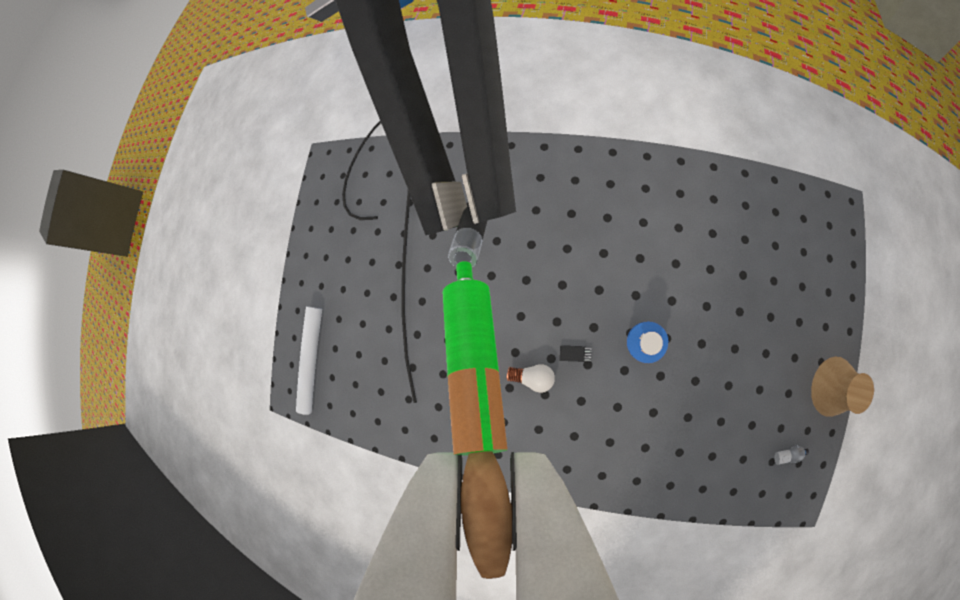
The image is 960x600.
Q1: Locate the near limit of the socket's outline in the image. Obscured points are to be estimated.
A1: (464, 252)
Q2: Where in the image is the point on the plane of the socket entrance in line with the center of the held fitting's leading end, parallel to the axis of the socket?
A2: (465, 261)
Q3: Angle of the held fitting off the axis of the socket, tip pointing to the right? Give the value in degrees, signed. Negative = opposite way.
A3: -17.2
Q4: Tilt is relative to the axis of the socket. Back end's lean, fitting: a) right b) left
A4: a
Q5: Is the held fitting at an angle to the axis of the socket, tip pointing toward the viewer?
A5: yes
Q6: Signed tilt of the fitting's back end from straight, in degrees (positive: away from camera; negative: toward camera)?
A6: +15.3°
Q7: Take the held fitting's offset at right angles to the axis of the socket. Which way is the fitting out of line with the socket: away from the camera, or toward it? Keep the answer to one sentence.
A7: It is out of line away from the camera.
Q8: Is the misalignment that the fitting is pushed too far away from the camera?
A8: Yes
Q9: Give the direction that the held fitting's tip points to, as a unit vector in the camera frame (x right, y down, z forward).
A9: [-0.10, -0.90, 0.42]
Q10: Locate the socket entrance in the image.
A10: (462, 258)
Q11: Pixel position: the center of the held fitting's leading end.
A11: (463, 265)
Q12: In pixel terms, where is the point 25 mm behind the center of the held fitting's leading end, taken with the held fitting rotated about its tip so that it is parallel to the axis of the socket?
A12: (445, 330)
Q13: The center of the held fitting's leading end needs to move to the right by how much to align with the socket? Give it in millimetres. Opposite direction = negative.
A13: -0.9
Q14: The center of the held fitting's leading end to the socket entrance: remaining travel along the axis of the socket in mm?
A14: 2.0 mm
